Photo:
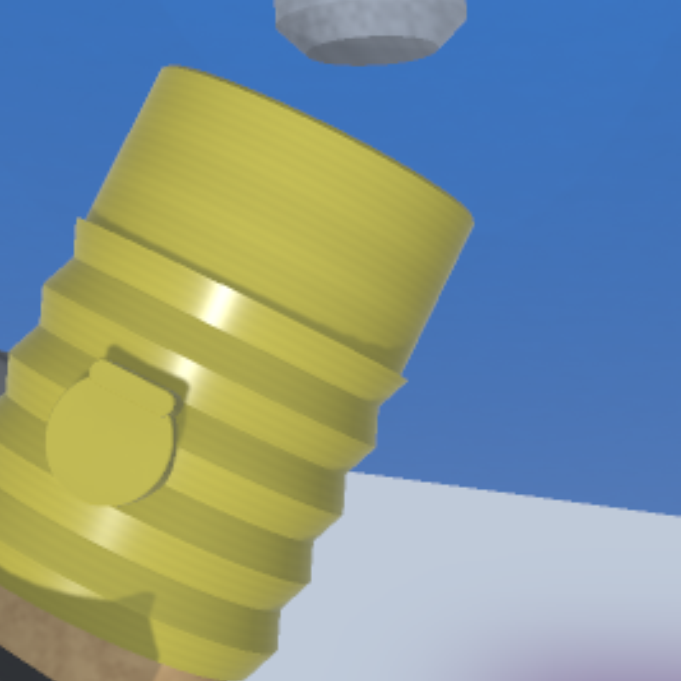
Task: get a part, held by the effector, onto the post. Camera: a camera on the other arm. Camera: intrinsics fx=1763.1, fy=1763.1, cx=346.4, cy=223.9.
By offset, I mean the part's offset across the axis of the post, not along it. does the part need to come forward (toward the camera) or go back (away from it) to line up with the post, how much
forward, 1.9 mm

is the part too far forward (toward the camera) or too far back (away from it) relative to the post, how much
too far back, 1.9 mm

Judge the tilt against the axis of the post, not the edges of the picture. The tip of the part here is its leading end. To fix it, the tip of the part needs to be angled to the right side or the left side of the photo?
It needs to be angled to the left side.

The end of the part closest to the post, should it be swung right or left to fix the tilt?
It should be swung left.

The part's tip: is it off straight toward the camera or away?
Toward, by 2°.

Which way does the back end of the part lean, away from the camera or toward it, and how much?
Away from the camera, 2 degrees.
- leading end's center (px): [319, 144]
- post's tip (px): [372, 51]
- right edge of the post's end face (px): [438, 48]
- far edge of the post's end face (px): [372, 65]
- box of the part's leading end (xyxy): [163, 62, 476, 222]
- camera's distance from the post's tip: 11.5 cm
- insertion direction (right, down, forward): [-0.04, -0.99, 0.12]
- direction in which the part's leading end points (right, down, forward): [0.44, -0.89, 0.08]
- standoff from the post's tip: 5.6 mm
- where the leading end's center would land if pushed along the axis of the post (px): [315, 60]
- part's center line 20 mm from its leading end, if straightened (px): [332, 452]
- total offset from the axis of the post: 4.2 mm
